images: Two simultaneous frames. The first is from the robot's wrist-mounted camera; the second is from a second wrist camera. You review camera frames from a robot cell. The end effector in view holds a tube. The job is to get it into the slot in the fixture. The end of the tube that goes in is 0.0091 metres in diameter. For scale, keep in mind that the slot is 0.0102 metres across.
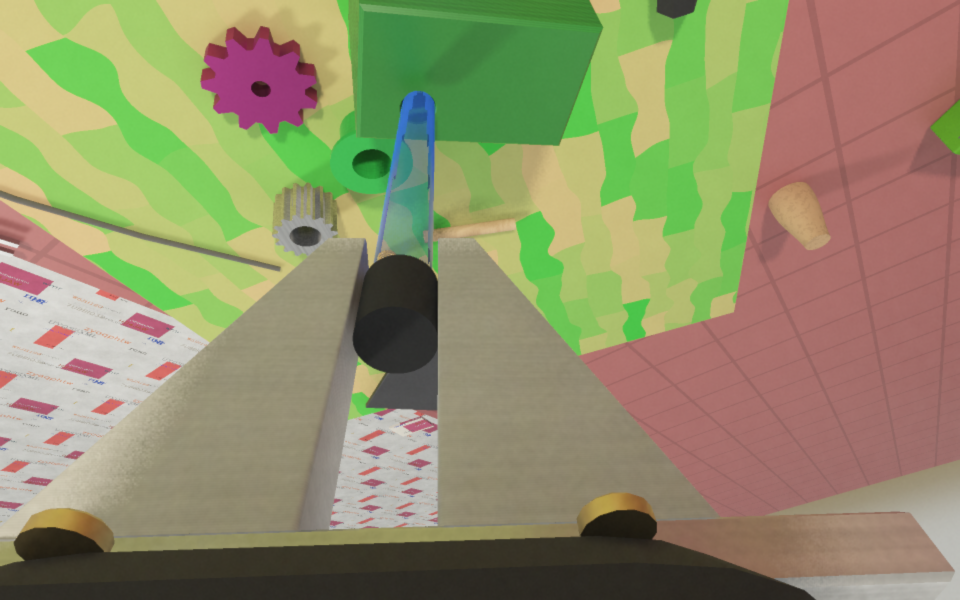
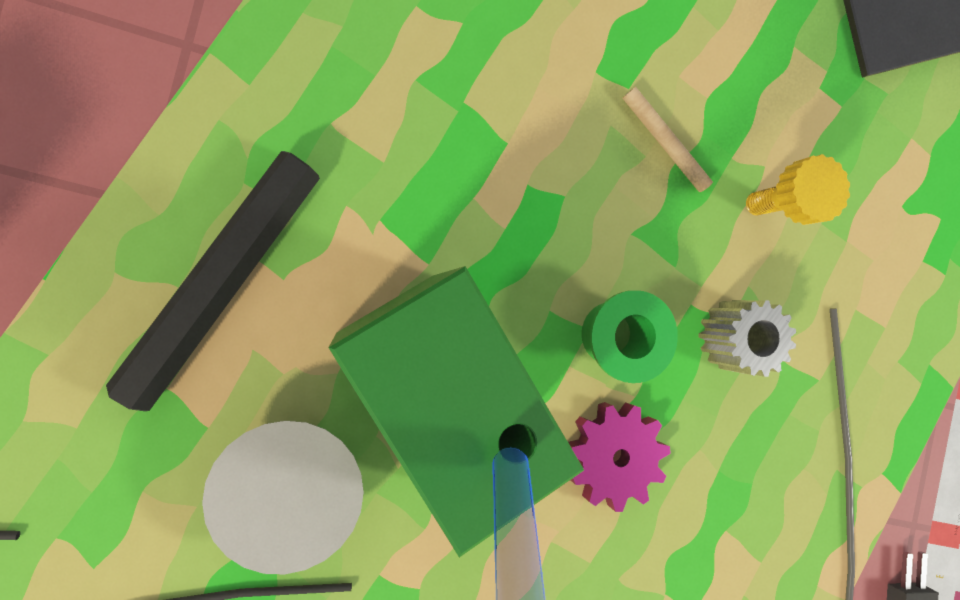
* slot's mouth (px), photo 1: (418, 108)
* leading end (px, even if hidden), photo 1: (418, 106)
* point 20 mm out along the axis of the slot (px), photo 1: (426, 155)
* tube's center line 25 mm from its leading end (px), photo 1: (415, 137)
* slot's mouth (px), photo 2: (517, 443)
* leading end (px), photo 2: (510, 461)
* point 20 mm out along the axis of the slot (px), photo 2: (541, 465)
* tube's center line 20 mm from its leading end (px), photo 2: (514, 514)
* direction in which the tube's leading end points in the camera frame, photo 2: [0.01, -0.31, 0.95]
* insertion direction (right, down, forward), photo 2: [-0.21, 0.00, 0.98]
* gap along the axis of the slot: 5.3 mm
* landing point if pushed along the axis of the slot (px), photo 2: (505, 456)
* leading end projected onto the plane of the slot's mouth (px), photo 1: (416, 94)

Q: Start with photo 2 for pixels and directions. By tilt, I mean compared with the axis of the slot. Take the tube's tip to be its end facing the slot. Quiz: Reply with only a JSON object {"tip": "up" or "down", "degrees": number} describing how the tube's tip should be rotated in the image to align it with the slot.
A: {"tip": "down", "degrees": 18}

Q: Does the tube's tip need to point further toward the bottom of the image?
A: Yes

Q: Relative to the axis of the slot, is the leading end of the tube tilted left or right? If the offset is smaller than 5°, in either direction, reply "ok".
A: right

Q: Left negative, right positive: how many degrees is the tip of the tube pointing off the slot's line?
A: 12°

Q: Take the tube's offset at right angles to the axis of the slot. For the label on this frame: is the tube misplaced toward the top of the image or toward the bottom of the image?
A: Bottom

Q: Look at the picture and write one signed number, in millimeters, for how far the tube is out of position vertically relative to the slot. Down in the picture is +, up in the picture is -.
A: +3.1 mm

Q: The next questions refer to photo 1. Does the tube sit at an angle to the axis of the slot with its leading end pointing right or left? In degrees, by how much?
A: 4° right

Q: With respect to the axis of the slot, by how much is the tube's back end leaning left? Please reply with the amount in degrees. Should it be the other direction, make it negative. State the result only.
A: 4
